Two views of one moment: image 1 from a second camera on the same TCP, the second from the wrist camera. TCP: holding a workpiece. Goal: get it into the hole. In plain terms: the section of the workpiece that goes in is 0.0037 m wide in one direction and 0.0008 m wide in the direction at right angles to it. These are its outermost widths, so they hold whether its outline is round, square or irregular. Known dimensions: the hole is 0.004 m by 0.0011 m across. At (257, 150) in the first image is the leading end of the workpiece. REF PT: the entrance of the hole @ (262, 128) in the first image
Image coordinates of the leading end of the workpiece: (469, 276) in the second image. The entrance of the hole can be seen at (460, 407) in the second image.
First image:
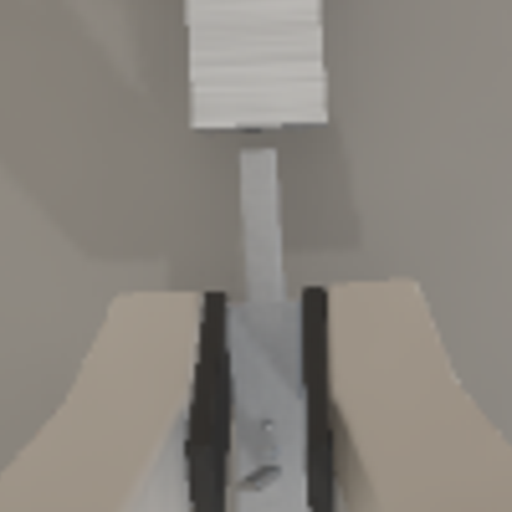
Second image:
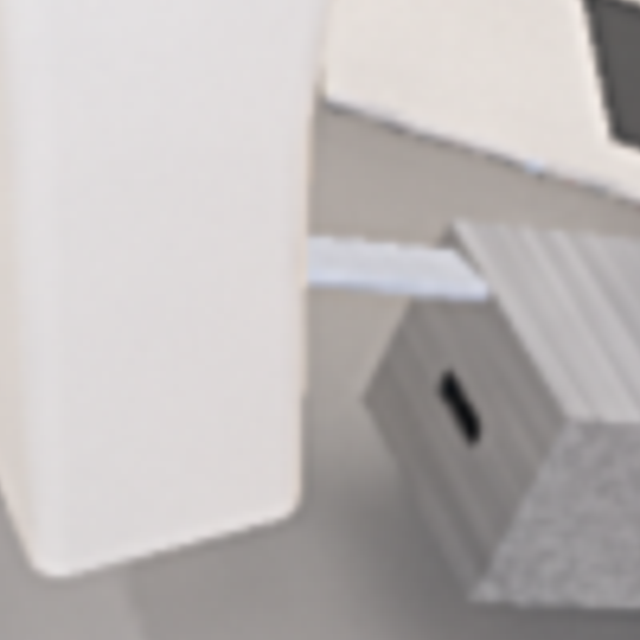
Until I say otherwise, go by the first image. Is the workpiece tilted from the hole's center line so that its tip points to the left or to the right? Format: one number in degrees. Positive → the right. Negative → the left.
0

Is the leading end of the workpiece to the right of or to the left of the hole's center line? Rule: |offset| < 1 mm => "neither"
neither

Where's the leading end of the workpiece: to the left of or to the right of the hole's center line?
left

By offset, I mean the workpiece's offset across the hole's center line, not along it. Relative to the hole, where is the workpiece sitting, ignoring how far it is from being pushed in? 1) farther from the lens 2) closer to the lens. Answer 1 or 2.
2

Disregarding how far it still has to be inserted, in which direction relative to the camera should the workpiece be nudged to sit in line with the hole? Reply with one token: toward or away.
away

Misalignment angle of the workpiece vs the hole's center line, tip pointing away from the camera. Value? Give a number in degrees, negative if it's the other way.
0
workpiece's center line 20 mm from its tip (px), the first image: (268, 354)
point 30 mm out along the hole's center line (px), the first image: (278, 420)
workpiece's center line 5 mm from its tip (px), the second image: (367, 266)
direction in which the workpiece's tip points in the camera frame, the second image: [0.87, 0.09, 0.49]
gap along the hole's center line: 2.6 mm
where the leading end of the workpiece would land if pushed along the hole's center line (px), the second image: (520, 281)
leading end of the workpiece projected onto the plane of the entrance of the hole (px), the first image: (255, 124)
